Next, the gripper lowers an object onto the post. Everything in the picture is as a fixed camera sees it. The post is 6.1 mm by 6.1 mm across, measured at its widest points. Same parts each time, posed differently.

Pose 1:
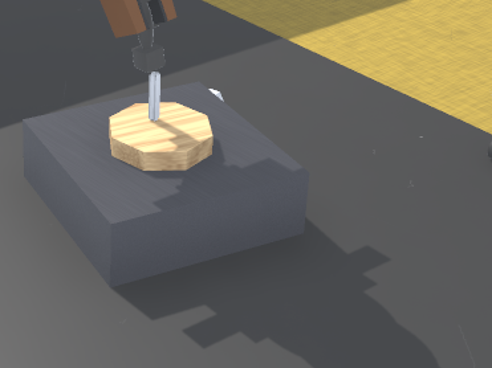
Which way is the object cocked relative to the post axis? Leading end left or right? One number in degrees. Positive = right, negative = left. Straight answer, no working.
8
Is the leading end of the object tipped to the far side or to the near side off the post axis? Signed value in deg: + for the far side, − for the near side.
-3
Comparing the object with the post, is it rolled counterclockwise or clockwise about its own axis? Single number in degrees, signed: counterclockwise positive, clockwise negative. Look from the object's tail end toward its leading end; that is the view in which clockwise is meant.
13
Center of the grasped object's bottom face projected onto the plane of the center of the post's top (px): [149, 74]
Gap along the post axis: 5 mm

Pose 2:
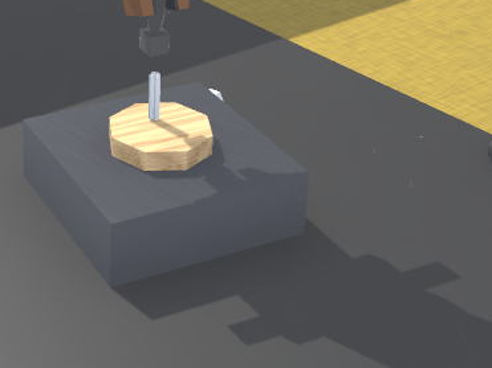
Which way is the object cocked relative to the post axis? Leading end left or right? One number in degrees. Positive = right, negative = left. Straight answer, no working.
-1
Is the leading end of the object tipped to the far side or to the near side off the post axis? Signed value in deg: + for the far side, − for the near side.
-1
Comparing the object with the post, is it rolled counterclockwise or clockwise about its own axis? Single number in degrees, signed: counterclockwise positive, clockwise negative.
0
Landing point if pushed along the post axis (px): [153, 71]
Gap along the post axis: 13 mm
